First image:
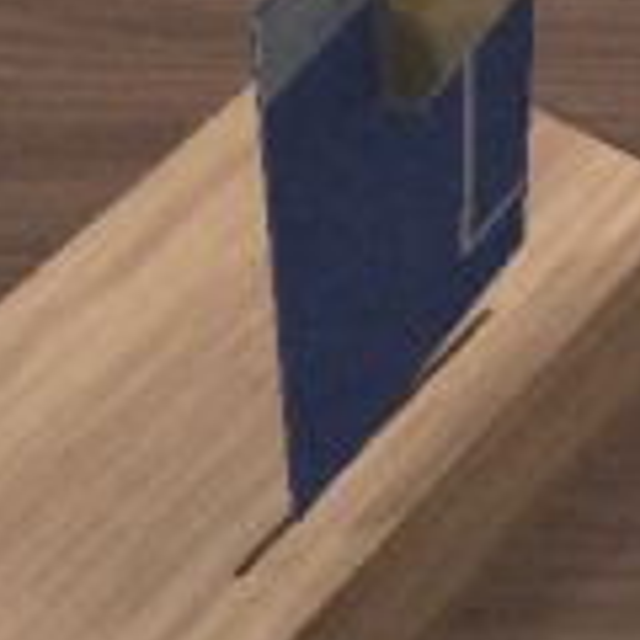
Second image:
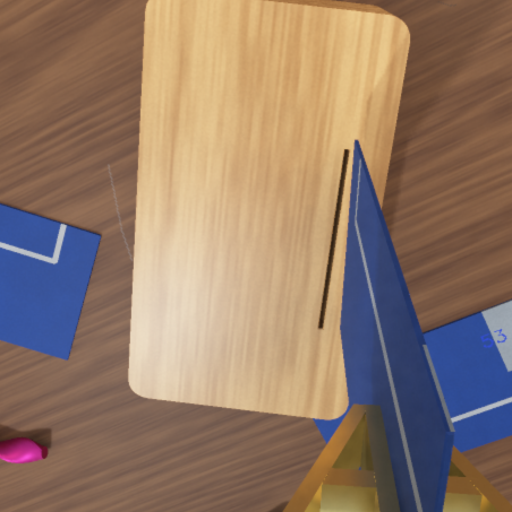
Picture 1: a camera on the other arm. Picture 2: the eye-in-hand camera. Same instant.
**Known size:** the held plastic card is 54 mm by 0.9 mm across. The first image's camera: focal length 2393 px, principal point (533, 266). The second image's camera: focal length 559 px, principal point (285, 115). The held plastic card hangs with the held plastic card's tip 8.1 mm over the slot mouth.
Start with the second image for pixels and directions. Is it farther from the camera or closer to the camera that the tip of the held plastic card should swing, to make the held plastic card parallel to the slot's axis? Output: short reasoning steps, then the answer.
Tip at (348, 238)
50 mm back along its center line: (375, 383)
If it were straight, that would be at (369, 376)
The difference has a component of 8.0 px farther from the camera
At about 4.95 px/mm, that's 8.0 / 4.95 = 1.6 mm
Its back end leans asin(1.6 / 50) = 2° that way, so its tip points closer to the camera
Final answer: Farther

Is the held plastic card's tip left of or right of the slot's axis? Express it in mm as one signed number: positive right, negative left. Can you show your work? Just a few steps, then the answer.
Tip at (348, 238), slot at (333, 243)
Gap along the axis ≈ 8.1 mm
Pushed straight in, it lands at (346, 224)
Its miss has a component of 15.2 px right
Scale that way ≈ 3.69 px/mm
Offset = 15.2 / 3.69 = 4.1 mm
Final answer: 4.1

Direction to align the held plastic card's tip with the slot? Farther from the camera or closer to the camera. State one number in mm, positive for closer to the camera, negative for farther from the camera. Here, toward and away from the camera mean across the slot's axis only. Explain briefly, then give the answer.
The second image: tip at (348, 238), slot at (333, 243)
The first image: tip at (414, 376), slot at (370, 435)
Let g be the gap along the axis, d the offset away from the second image's camera, and s the offset to the right in the second image
s ≈ 4.1 mm
In the second image it looks -0.9 mm out along the axis: 0.47 g + 0.88 d - 0.02 s = -0.9
In the first image it looks 7.3 mm out along the axis: 0.62 g - 0.71 d - 0.33 s = 7.3
Solving: g = 8.0 mm, d = -5.2 mm
Final answer: -5.2

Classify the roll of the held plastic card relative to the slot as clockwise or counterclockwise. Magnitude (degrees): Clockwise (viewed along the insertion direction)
Counterclockwise, 4°

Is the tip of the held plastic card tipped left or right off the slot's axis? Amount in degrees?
Left, 1°
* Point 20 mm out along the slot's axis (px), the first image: (366, 335)
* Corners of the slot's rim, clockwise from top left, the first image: (483, 310), (491, 314), (245, 572), (237, 567)
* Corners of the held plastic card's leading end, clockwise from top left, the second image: (354, 144), (357, 144), (343, 323), (340, 323)
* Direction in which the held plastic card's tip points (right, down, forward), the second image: [0.02, -0.29, 0.96]
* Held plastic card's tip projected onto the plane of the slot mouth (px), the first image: (414, 415)

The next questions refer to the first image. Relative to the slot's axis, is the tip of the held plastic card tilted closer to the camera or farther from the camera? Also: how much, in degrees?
Farther, 2°

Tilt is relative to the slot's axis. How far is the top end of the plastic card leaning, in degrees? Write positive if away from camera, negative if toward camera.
-2°
